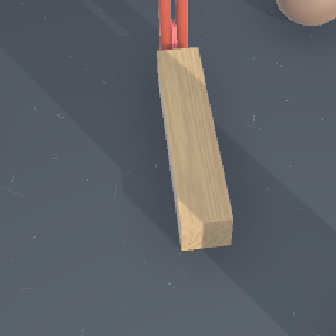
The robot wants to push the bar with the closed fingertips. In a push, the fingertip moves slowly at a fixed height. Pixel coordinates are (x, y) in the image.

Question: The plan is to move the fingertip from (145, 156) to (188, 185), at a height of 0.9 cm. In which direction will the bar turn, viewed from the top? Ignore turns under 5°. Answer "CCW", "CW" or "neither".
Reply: CCW
